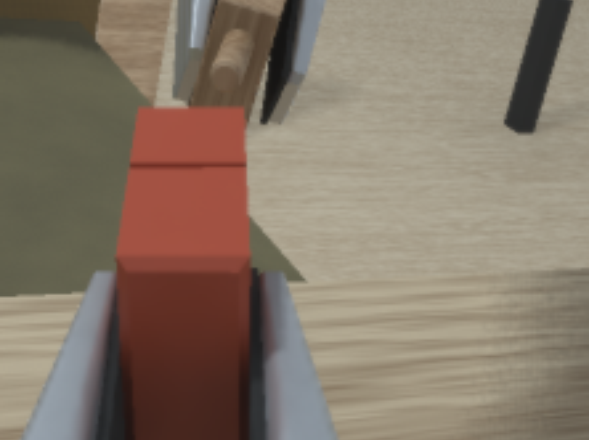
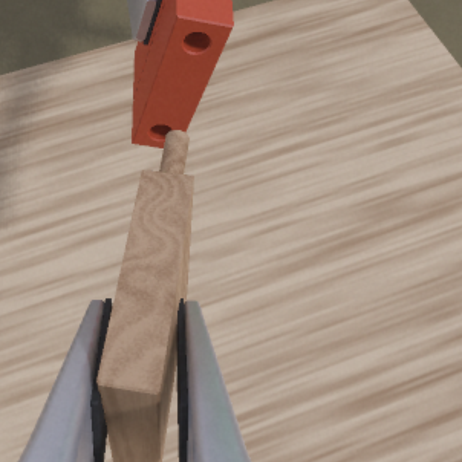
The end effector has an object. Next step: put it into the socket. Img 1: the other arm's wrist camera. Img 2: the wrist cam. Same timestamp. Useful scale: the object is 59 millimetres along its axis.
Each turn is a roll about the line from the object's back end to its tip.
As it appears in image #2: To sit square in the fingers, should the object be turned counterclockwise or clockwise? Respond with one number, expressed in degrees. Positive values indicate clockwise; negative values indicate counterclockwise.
0

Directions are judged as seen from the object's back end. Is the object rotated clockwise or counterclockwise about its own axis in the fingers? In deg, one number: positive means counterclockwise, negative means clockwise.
0

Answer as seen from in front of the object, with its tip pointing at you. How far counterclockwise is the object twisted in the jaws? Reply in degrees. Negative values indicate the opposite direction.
0
